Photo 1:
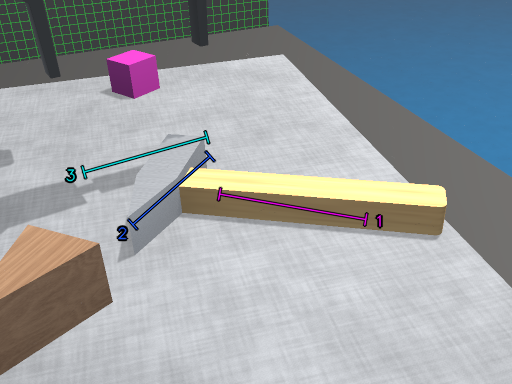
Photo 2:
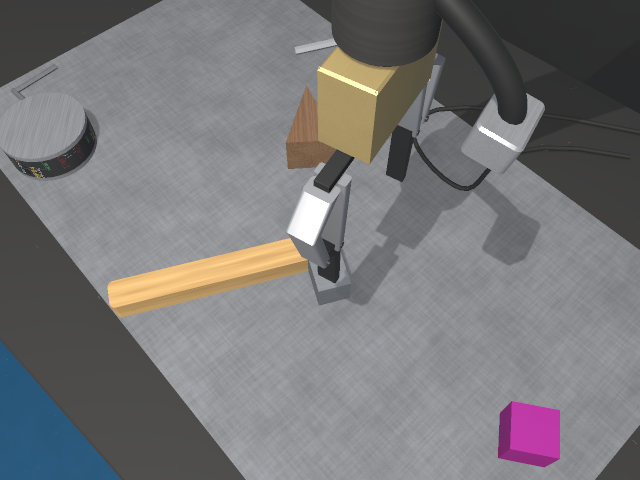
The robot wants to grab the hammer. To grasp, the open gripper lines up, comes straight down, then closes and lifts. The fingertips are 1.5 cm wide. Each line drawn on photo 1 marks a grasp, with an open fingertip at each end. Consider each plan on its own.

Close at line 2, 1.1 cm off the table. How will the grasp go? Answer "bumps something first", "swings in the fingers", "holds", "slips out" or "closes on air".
bumps something first

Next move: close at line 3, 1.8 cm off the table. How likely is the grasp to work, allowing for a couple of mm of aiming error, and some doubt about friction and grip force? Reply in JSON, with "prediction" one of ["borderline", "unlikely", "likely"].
{"prediction": "unlikely"}
